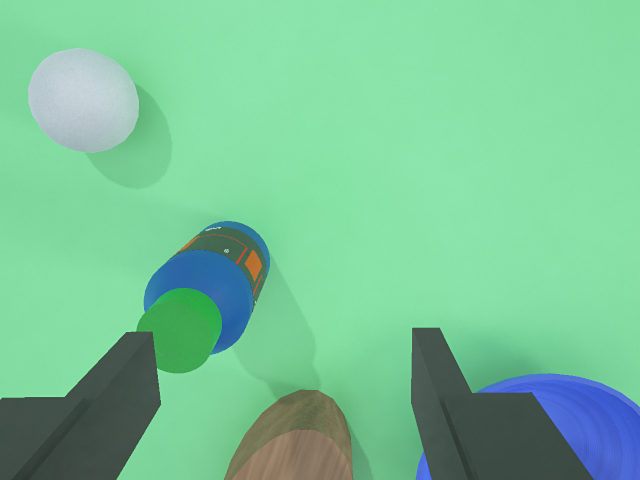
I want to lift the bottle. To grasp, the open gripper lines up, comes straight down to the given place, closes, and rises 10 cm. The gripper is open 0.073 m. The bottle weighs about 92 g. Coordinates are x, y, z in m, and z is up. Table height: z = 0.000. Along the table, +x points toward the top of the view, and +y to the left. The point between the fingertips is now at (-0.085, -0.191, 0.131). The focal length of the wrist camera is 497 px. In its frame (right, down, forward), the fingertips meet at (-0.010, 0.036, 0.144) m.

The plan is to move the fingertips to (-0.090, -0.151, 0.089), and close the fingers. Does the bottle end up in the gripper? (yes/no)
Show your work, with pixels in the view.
Open fingertips: (92, 319) and (284, 316)
Their height above the table: 0.089 m
Way in: clear.
The fingers overlap it by 0.010 m from their tips.
Width at the pads: 0.027 m
Once gripped, the pads press on it head-on.
Weight: about 92 g
Center of mass: (211, 286), 0.004 m horizontally from the middle of where it's gripped
The pads can hold that.
Answer: yes

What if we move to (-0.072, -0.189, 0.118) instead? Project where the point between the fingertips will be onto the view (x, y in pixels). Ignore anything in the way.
(279, 303)

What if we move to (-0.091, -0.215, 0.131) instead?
(364, 383)

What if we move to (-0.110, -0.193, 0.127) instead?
(291, 429)

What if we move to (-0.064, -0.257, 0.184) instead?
(629, 405)
